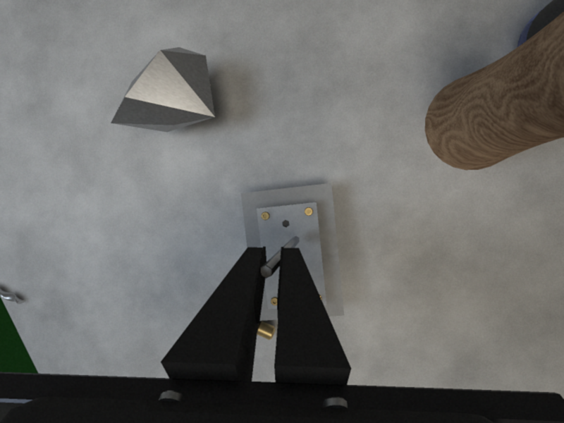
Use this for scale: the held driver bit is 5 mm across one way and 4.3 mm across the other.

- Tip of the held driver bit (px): [295, 239]
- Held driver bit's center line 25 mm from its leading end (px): [288, 247]
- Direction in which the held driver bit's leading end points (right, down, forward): [0.20, -0.07, 0.98]
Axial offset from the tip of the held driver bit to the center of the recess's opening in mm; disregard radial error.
Unclear when looking along the axis: probably 4 to 21 mm. A side view would settle it.
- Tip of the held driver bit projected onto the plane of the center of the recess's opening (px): [296, 237]
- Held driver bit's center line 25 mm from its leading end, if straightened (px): [293, 247]
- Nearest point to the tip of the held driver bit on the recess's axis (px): [284, 225]
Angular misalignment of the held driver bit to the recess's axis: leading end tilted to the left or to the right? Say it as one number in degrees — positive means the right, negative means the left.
+6
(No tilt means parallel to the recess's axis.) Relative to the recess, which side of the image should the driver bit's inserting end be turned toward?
Left
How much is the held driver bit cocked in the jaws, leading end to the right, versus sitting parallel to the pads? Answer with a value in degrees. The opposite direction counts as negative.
+9
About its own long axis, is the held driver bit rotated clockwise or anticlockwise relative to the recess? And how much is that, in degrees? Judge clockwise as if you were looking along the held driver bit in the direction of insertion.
Unclear from this view: somewhere between 34° clockwise and 2° clockwise. I'd look again from closer, or from another side.
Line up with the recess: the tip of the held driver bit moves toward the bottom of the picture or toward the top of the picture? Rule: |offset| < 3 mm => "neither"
Up
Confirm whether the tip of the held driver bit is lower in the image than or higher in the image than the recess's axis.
Lower
